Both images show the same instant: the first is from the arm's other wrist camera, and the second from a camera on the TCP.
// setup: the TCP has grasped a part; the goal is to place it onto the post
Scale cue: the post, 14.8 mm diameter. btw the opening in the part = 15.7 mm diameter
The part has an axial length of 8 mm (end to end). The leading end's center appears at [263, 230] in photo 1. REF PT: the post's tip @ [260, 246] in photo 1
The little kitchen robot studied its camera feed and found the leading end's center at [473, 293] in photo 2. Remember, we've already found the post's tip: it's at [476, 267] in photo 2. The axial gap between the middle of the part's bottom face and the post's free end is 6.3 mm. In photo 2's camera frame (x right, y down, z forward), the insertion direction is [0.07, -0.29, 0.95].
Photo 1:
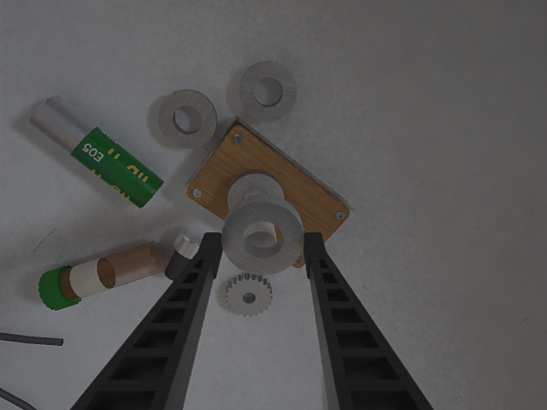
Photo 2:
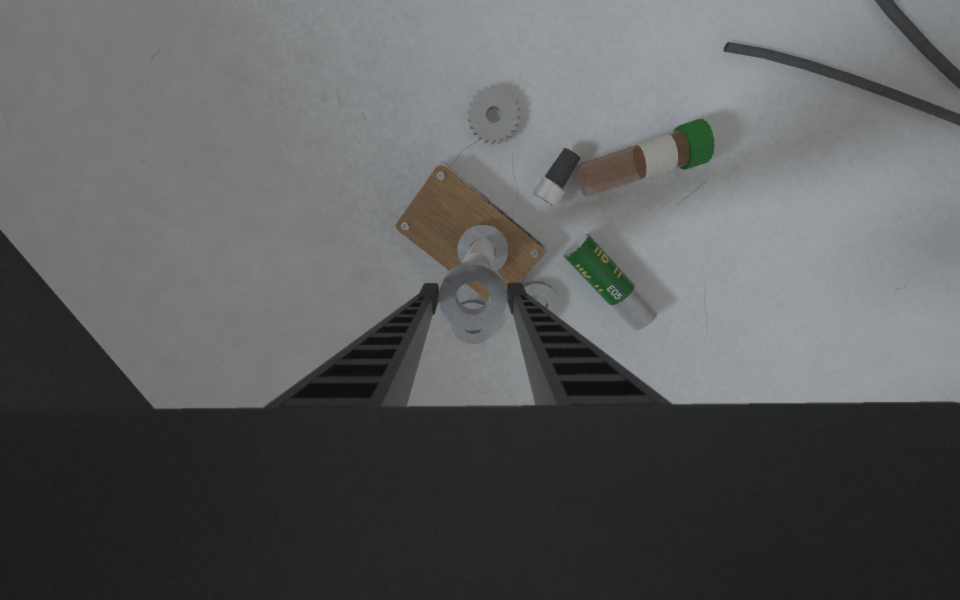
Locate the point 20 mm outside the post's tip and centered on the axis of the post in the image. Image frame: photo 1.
[262, 272]
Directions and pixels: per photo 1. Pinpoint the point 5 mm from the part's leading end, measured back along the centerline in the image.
[262, 236]
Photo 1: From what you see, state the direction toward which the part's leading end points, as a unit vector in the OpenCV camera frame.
[0.00, -0.38, 0.92]
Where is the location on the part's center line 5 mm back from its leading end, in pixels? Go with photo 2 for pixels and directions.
[473, 296]
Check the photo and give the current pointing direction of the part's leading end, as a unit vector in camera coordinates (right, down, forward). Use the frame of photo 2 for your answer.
[-0.01, -0.30, 0.95]
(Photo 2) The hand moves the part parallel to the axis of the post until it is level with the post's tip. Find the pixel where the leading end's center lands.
[474, 289]
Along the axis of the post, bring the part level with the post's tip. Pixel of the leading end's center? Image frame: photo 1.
[262, 223]
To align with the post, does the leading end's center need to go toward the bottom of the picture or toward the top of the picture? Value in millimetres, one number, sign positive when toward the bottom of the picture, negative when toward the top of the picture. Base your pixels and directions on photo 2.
-11
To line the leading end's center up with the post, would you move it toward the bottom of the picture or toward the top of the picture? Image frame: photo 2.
Up
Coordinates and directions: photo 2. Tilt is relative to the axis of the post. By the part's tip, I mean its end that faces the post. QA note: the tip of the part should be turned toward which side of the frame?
Right
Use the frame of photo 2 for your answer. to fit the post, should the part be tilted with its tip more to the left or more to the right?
right
